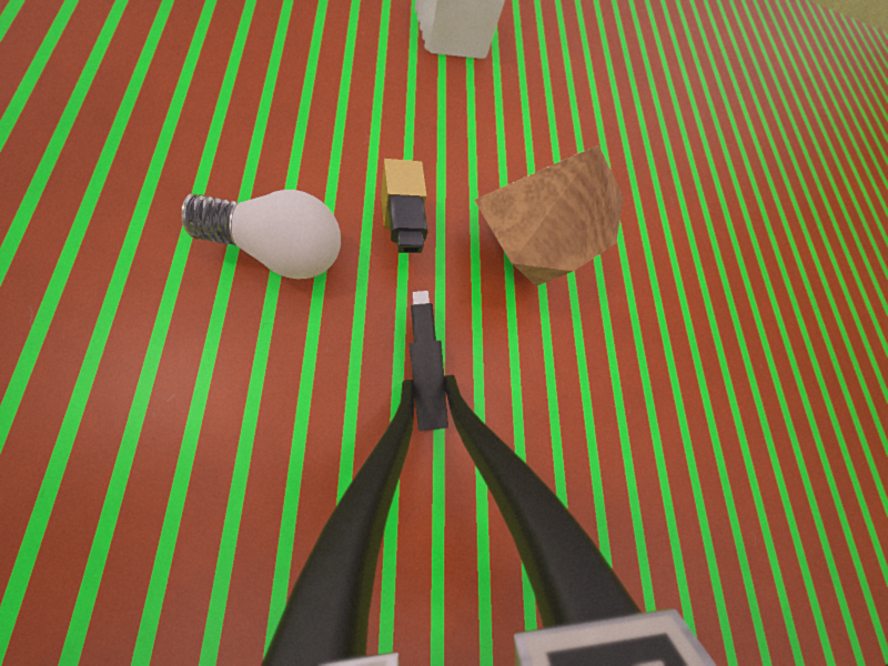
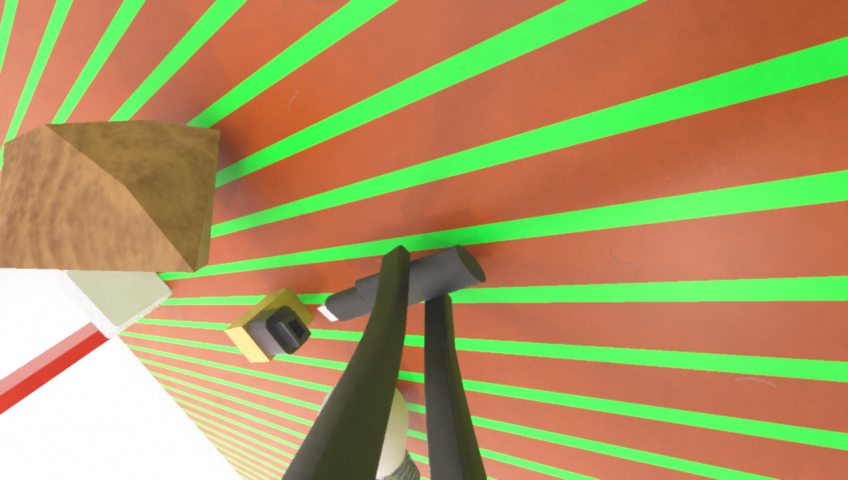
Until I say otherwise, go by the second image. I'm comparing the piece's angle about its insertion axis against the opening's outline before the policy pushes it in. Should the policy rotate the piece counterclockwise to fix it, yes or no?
No.
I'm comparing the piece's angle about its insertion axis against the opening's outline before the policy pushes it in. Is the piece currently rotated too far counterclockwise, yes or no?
Yes.
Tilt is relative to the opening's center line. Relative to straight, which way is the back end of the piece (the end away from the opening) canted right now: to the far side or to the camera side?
Far side
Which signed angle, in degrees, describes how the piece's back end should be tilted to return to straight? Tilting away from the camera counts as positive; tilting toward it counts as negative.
-6.9°
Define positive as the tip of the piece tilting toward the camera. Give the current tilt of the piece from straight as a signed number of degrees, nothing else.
6.9
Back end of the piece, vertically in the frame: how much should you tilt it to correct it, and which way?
4.8°, down
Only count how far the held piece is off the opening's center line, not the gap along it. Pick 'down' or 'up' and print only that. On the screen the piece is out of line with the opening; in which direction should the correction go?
down
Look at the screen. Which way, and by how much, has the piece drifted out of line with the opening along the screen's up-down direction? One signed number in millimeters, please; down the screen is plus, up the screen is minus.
-3.0 mm
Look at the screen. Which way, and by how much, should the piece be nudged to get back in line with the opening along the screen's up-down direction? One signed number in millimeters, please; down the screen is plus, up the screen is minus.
+3.0 mm
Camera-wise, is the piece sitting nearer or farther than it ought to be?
farther
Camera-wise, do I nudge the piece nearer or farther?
nearer
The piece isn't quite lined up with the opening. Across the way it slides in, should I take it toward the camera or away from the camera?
toward
